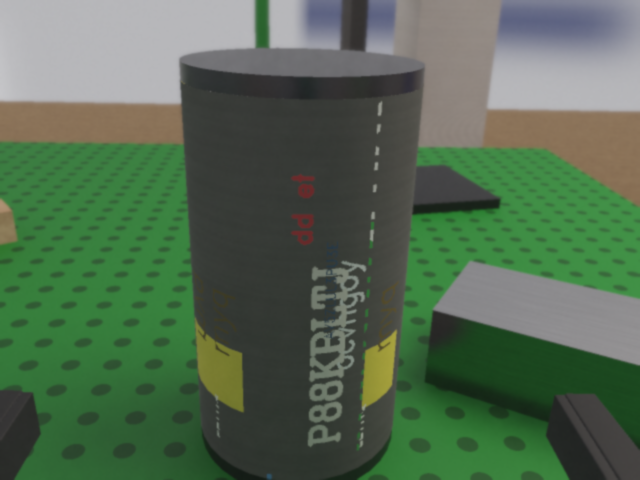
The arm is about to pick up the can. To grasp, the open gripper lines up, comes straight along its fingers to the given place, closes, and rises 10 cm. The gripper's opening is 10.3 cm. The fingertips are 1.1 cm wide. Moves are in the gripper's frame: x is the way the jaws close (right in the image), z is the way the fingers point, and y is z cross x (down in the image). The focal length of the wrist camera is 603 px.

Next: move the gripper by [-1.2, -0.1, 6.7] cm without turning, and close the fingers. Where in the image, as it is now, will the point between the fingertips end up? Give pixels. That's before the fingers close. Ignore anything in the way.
[260, 264]

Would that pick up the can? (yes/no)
yes
